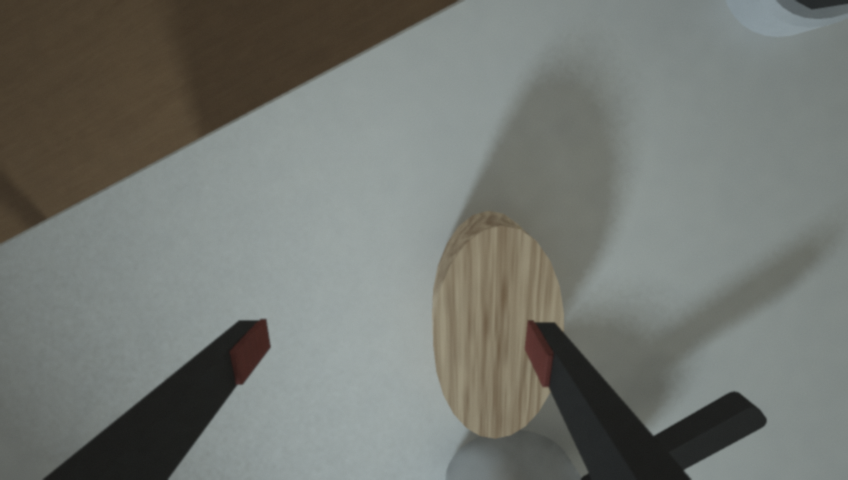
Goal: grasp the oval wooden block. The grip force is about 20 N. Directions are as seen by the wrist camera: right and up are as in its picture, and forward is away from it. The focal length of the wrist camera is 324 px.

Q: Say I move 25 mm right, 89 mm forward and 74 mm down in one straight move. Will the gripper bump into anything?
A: No.

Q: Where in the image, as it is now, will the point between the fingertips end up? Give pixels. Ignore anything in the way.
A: [448, 410]

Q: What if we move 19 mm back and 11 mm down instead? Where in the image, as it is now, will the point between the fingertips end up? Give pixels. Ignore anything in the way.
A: [391, 392]

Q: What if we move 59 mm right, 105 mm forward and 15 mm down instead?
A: [497, 310]
